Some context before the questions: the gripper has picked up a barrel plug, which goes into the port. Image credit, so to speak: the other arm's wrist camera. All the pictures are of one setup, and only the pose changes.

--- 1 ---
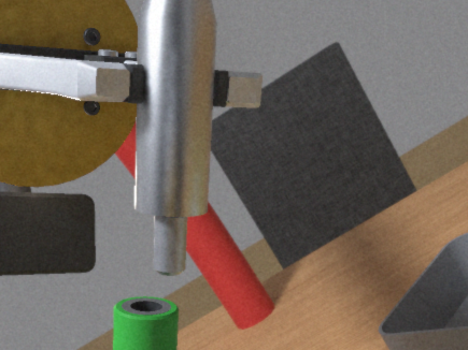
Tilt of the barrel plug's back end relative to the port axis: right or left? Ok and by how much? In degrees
0 degrees
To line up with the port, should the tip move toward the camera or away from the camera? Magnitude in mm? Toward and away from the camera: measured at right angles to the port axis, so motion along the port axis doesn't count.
away, 4.2 mm
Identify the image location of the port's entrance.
(146,306)
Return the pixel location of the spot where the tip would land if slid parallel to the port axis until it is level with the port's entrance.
(167,315)
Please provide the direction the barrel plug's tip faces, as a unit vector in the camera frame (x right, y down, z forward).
[-0.05, 0.95, 0.31]

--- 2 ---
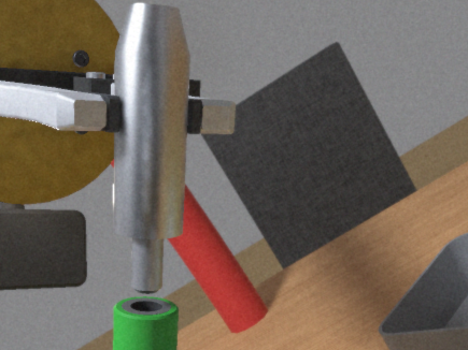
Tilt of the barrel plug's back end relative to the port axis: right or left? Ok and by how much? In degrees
0 degrees
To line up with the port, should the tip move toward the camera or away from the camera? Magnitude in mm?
toward, 0.1 mm
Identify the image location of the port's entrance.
(146,306)
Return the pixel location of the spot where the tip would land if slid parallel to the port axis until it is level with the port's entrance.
(146,306)
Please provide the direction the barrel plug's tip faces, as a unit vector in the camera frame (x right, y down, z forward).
[-0.06, 0.95, 0.31]

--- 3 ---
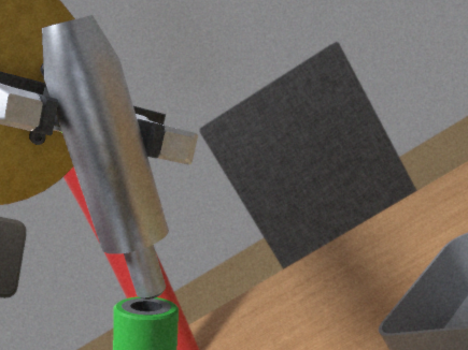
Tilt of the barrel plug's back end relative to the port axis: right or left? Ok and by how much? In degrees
left, 17 degrees
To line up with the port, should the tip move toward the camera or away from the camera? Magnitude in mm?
toward, 0.6 mm
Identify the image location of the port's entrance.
(146,306)
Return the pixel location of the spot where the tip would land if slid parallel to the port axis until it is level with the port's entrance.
(152,305)
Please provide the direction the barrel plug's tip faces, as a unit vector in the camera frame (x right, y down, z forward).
[0.23, 0.88, 0.42]
